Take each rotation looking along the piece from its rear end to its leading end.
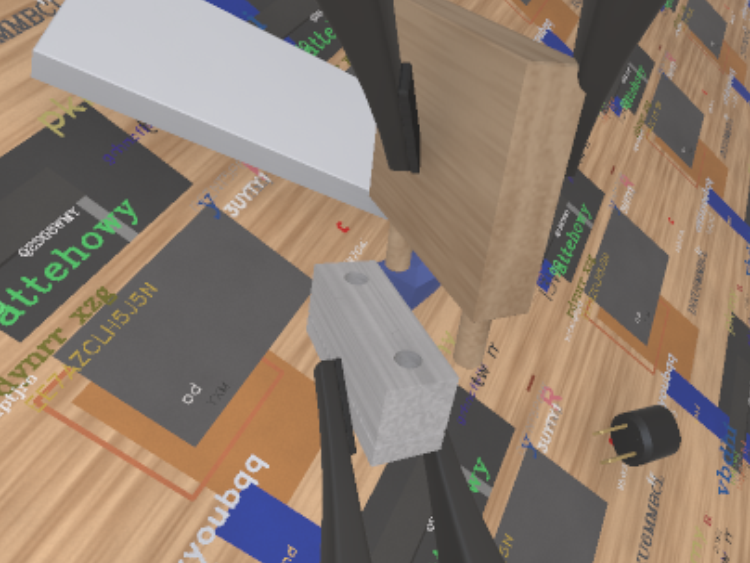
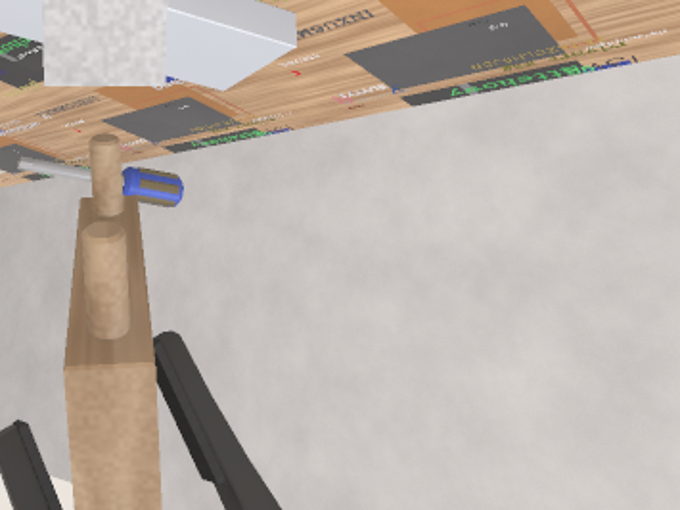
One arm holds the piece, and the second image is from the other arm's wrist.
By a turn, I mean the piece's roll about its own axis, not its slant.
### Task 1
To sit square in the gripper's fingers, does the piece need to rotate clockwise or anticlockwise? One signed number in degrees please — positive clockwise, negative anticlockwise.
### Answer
30
